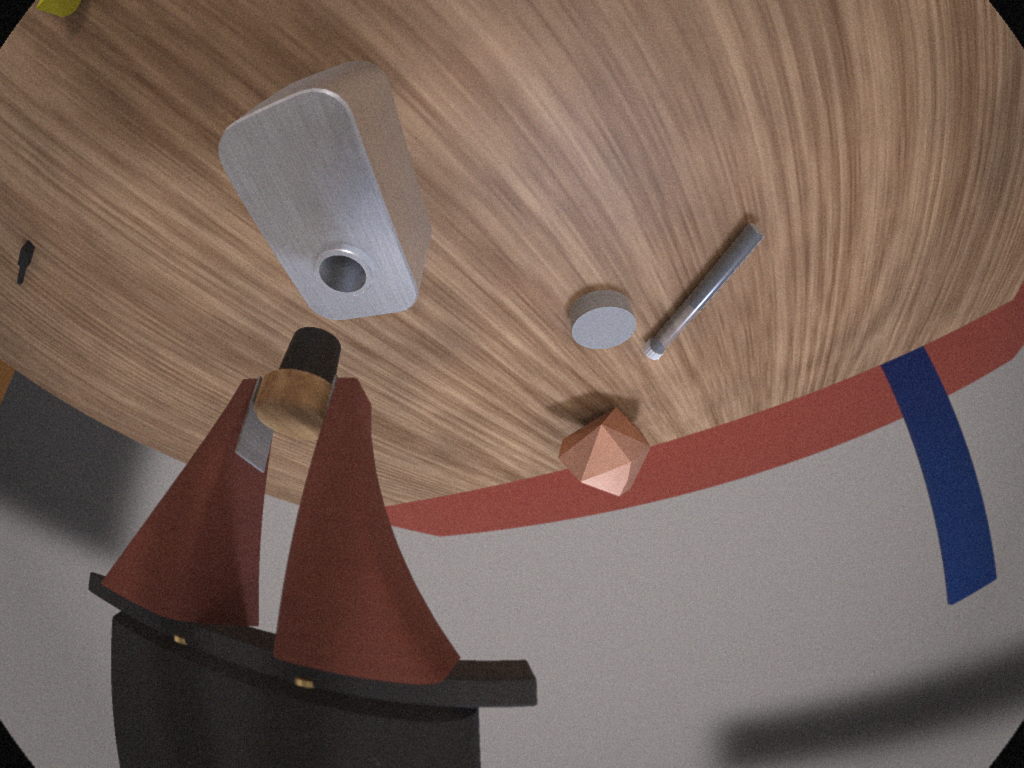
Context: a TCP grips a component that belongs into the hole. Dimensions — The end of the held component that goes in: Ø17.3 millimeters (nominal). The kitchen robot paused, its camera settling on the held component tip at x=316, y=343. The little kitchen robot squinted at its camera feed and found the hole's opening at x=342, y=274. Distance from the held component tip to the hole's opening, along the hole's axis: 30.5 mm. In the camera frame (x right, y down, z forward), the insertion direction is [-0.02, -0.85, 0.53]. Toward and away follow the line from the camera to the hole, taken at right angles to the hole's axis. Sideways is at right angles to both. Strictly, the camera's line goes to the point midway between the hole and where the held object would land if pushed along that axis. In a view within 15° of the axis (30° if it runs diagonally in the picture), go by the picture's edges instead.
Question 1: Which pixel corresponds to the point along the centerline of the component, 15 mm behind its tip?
x=304, y=385

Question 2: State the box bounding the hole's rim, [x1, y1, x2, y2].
[319, 255, 366, 292]

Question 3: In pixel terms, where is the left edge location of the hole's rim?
x=319, y=266

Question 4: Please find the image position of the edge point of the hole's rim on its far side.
x=336, y=290

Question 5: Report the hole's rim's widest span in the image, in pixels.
49

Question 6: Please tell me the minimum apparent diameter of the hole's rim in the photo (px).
35

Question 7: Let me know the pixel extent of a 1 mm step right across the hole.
2.7

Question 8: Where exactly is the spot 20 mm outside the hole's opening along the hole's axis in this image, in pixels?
x=326, y=317

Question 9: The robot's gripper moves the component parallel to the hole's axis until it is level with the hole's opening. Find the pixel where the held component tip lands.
x=342, y=274

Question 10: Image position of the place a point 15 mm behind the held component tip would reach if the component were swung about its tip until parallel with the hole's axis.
x=303, y=385
